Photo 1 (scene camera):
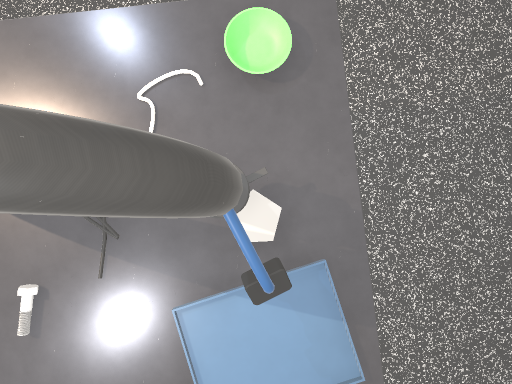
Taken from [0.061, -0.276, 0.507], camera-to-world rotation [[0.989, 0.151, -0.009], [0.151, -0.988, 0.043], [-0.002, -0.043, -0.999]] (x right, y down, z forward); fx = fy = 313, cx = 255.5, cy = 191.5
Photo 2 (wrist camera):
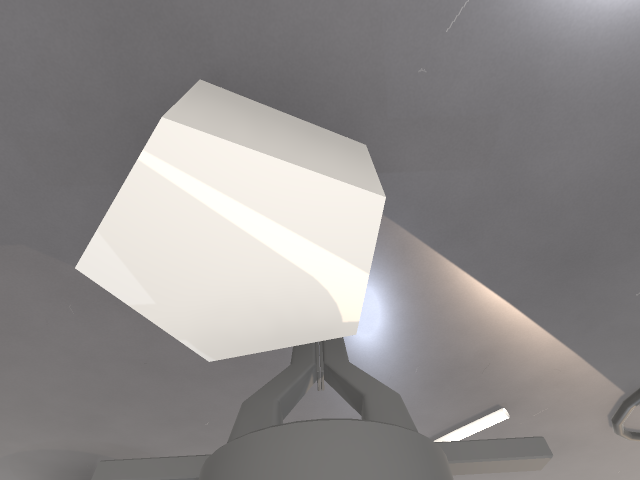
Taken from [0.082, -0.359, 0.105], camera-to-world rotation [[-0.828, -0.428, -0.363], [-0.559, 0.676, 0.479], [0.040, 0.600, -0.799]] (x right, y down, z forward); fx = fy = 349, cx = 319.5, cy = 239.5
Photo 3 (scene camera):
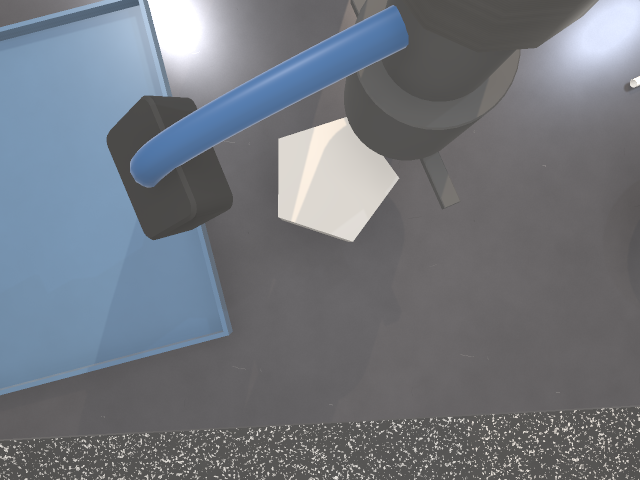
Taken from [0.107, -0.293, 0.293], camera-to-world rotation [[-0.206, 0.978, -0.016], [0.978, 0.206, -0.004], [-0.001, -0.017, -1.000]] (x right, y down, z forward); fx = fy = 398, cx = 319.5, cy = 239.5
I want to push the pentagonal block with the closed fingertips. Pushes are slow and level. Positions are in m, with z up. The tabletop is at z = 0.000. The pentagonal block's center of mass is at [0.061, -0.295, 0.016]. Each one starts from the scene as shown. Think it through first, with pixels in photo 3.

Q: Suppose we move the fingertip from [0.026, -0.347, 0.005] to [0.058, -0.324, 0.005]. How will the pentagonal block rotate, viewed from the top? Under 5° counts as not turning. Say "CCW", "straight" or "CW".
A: Center of mass: [331, 182]
Path: [271, 121] to [293, 171]
Looking along the push, its line passes 0.021 m right of the center of mass.
Pushing on the right turns it counterclockwise.
Answer: CCW

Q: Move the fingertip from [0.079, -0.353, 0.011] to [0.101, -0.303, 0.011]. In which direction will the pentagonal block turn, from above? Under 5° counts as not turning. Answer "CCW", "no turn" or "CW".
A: Center of mass: [331, 182]
Path: [246, 190] to [309, 236]
Looking along the push, its line passes 0.040 m right of the center of mass.
Pushing on the right turns it counterclockwise.
Answer: CCW

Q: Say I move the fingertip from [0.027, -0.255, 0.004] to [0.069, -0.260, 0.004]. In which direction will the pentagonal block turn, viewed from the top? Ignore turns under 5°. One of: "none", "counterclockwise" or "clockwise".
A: Center of mass: [331, 182]
Path: [394, 150] to [376, 204]
Looking along the push, its line passes 0.036 m left of the center of mass.
Pushing on the left turns it clockwise.
Answer: clockwise
